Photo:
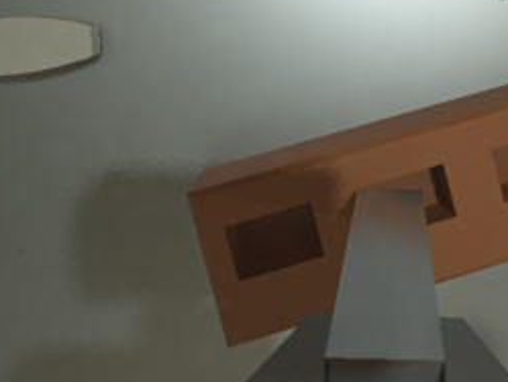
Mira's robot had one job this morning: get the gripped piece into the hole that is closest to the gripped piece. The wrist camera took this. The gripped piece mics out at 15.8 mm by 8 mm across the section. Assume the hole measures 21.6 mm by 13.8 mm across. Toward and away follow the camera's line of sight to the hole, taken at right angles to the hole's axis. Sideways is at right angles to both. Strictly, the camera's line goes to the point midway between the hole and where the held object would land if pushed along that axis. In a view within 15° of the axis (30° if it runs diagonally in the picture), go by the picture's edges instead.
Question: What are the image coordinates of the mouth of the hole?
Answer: [408, 202]
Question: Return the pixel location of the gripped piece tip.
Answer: [389, 204]
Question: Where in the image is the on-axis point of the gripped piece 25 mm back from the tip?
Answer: [388, 239]
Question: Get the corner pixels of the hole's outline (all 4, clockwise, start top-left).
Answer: [359, 187], [443, 163], [457, 216], [374, 241]
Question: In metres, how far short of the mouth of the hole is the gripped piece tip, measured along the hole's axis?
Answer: 0.0016 m
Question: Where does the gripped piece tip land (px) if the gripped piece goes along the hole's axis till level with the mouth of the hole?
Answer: [388, 202]
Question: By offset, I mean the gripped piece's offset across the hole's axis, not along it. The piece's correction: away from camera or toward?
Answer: Away from the camera.
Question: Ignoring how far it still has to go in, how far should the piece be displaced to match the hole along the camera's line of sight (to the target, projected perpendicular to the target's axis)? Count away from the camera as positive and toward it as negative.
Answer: +1.8 mm
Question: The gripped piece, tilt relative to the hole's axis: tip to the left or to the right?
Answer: Right
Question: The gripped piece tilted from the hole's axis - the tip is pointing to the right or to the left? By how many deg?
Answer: 5.6° right
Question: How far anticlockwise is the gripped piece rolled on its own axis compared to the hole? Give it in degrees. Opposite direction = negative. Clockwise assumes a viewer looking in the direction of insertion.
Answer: -16.3
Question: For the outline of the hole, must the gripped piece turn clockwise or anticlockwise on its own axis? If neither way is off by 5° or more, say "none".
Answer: Anticlockwise
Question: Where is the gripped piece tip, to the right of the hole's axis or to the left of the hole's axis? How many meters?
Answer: 0.0046 m left
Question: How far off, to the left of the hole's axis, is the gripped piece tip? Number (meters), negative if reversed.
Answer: 0.0046
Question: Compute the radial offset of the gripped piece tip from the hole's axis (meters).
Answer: 0.0050
